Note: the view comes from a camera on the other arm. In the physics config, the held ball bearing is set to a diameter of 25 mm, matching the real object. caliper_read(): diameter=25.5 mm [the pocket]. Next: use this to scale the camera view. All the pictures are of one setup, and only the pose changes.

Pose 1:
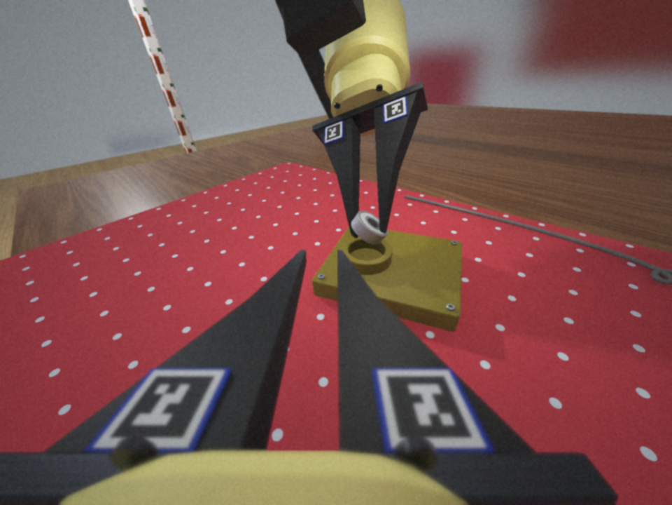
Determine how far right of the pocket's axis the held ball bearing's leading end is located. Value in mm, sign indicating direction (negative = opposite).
-0.6

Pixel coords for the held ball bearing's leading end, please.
[366, 231]

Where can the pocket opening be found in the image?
[366, 248]

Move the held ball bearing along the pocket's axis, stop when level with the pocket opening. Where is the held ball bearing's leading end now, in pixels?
[365, 240]

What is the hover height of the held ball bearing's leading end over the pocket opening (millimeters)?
7.5 mm

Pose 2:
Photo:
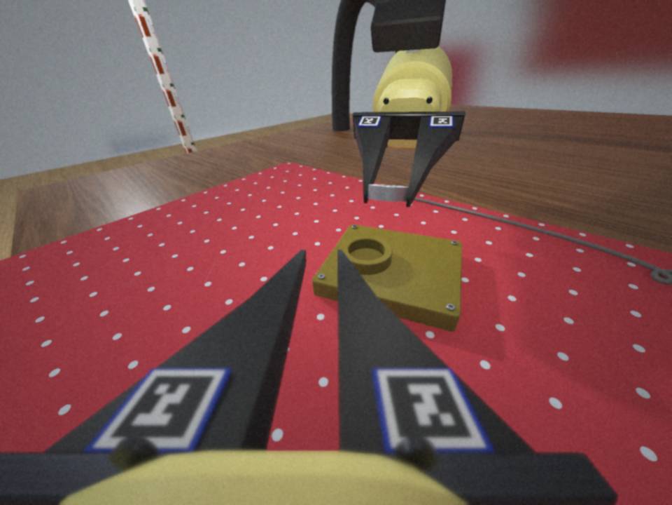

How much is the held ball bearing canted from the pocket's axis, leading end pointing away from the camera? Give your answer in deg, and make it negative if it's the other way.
-20

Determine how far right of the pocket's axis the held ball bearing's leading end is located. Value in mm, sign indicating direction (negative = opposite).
11.7

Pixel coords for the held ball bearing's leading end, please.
[386, 199]

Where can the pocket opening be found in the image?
[366, 248]

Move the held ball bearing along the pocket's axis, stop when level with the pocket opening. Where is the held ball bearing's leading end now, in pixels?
[383, 240]

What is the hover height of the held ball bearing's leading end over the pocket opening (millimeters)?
31.7 mm

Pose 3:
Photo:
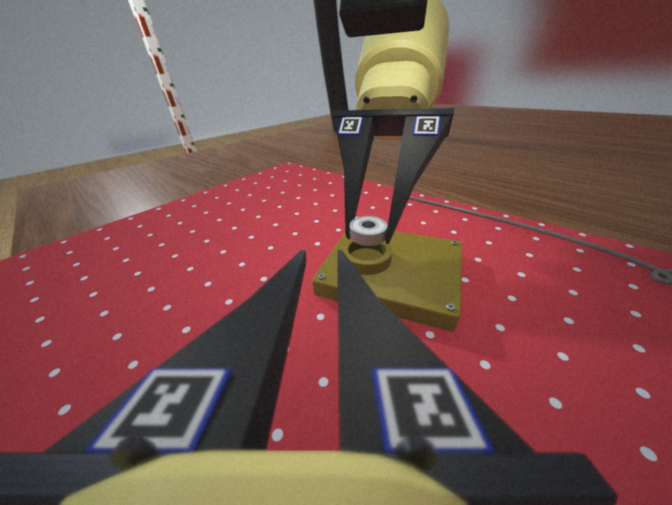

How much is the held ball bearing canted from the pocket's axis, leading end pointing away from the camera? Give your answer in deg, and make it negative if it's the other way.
0

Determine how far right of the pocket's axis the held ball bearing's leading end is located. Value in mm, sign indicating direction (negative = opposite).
0.8

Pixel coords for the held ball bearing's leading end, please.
[368, 235]

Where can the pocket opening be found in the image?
[366, 248]

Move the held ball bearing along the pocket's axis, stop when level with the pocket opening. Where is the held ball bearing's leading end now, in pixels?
[367, 245]

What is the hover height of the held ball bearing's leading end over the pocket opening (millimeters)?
7.9 mm

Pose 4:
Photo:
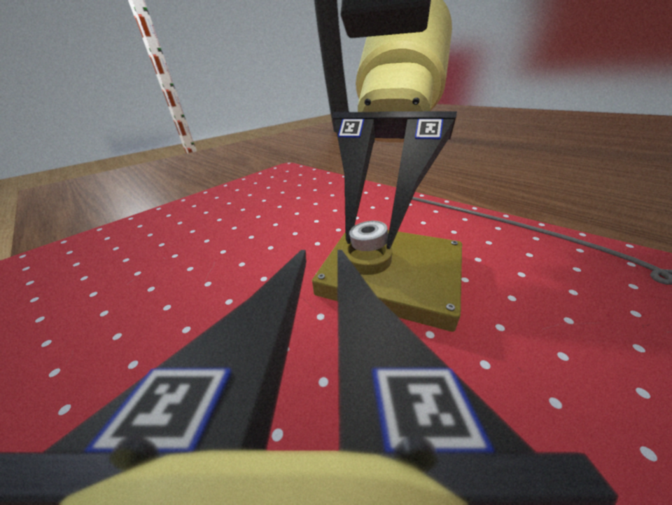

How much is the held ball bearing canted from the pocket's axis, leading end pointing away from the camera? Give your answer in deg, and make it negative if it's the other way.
-2

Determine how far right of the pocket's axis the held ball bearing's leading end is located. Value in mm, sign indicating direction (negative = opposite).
2.0

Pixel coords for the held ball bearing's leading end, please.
[369, 240]

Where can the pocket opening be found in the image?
[366, 248]

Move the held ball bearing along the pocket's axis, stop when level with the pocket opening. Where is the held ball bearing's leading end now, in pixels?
[369, 248]

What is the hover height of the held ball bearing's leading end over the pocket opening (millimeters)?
6.4 mm

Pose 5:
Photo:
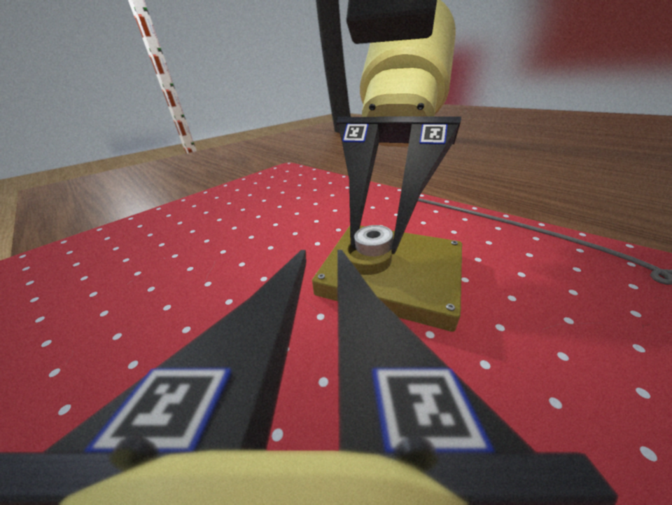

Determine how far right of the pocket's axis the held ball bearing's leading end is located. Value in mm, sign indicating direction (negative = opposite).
5.1

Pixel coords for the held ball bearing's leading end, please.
[374, 245]

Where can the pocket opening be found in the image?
[366, 248]

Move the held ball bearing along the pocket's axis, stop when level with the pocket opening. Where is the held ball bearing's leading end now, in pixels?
[373, 249]

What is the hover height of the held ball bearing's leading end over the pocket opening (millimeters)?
3.7 mm
